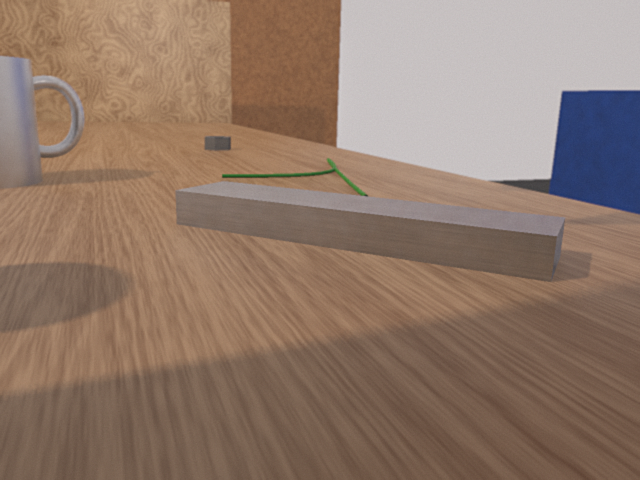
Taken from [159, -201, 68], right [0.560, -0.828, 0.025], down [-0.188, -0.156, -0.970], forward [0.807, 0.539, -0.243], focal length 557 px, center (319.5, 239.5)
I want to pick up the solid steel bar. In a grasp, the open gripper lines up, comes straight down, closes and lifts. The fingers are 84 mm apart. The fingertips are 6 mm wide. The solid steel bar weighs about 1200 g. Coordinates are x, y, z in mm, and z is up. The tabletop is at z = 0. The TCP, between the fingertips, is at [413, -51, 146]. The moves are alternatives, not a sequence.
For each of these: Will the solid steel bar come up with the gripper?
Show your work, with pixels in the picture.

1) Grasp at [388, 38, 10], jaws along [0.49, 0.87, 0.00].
Open fingertips: [182, 188] and [220, 212]
Their height above the table: 10 mm
Way in: a finger hits the solid steel bar at [219, 195].
Answer: No

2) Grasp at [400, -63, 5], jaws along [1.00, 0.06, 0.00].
Open fingertips: [313, 244] and [389, 214]
Their height above the table: 5 mm
Way in: clear.
The fingers overlap it by 14 mm from their tips.
Width at the pads: 43 mm
Once gripped, the pads press on it head-on.
Weight: about 1200 g
Center of mass: [353, 221], 1 mm horizontally from the middle of where it's gripped
The pads can hold that.
Answer: Yes

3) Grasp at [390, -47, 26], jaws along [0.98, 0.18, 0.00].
Open fingertips: [283, 199] and [351, 177]
Their height above the table: 26 mm
Way in: clear.
Between the pads: nothing. They close 7 mm short of it.
Answer: No

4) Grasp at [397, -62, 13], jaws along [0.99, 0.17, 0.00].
Open fingertips: [317, 229] and [378, 200]
Their height above the table: 13 mm
Way in: clear.
The fingers overlap it by 5 mm from their tips.
Width at the pads: 42 mm
Once gripped, the pads press on it head-on.
Weight: about 1200 g
Center of mass: [353, 221], 2 mm horizontally from the middle of where it's gripped
The pads can hold that.
Answer: Yes

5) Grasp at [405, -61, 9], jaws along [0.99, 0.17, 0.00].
Open fingertips: [326, 235] and [383, 206]
Their height above the table: 9 mm
Way in: clear.
The fingers overlap it by 10 mm from their tips.
Width at the pads: 42 mm
Once gripped, the pads press on it head-on.
Weight: about 1200 g
Center of mass: [353, 221], 1 mm horizontally from the middle of where it's gripped
The pads can hold that.
Answer: Yes
